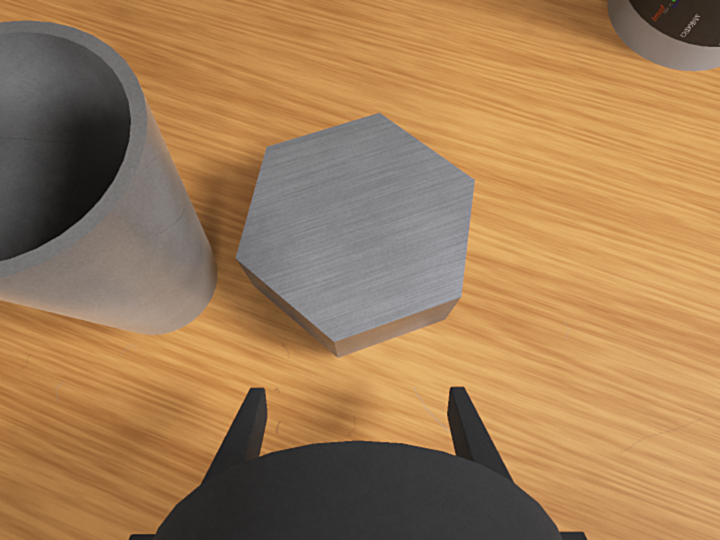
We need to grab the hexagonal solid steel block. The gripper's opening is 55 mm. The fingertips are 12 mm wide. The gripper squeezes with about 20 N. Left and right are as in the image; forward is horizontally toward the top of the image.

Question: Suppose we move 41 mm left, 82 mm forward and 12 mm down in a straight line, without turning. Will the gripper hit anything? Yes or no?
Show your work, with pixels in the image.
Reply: Path of the gripper's tip: (357, 401) to (248, 178)
Height above the table: 31 mm to 19 mm
After 27 mm, a finger hits the hexagonal solid steel block at (407, 315).
Answer: Yes
